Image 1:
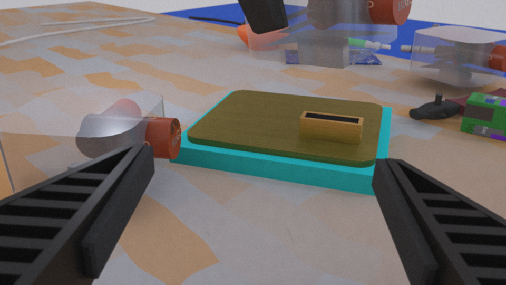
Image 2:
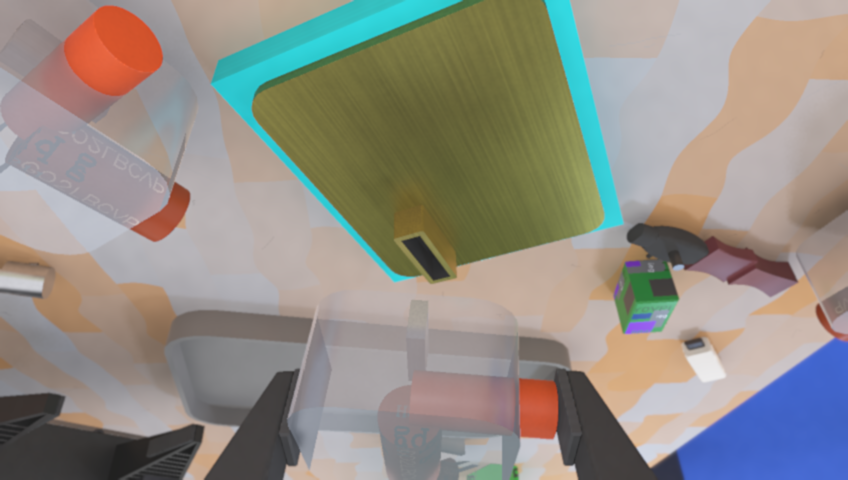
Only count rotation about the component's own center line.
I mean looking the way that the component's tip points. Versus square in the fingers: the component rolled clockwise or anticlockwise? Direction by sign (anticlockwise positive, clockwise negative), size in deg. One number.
-0.3
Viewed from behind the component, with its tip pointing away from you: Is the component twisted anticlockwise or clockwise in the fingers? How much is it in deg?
Clockwise, 0.3°
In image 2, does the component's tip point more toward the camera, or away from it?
Away
